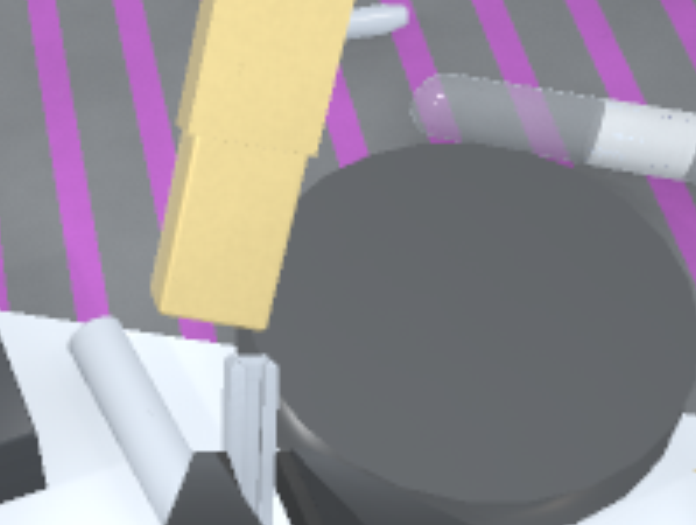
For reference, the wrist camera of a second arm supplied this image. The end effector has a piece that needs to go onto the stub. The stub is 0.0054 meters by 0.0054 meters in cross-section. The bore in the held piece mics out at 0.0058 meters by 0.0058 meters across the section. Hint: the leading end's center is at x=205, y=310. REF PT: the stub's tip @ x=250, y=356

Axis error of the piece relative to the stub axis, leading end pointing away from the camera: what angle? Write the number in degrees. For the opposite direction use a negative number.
2
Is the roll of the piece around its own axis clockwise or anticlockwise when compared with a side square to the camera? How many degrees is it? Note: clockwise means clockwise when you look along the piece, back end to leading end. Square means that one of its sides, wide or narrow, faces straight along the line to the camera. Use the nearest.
anticlockwise, 10°
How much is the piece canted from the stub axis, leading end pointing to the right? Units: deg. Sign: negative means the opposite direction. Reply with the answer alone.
-11
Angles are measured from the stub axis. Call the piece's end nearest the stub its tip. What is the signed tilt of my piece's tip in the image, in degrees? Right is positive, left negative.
-11°
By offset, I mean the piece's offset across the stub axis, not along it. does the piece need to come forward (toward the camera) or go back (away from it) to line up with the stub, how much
back, 14 mm
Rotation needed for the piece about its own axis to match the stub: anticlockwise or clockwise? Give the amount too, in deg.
0°
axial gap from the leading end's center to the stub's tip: 7 mm
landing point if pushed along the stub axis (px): x=204, y=382
